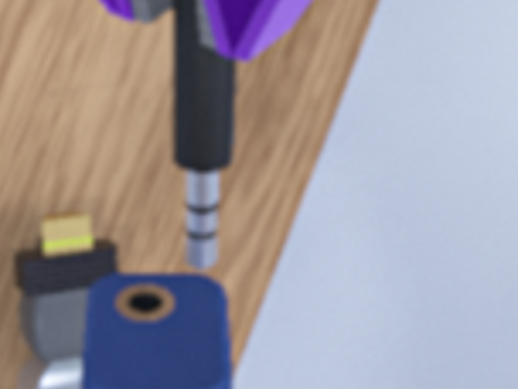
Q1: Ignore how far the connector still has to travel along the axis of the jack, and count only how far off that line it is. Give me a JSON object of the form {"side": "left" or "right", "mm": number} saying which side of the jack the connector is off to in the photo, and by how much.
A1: {"side": "right", "mm": 6}
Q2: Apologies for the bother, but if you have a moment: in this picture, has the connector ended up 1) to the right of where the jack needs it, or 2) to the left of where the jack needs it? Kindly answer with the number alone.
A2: 1
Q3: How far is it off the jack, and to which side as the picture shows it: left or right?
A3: 6 mm to the right
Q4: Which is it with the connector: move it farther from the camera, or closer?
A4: Move it closer to the camera, 4 mm.
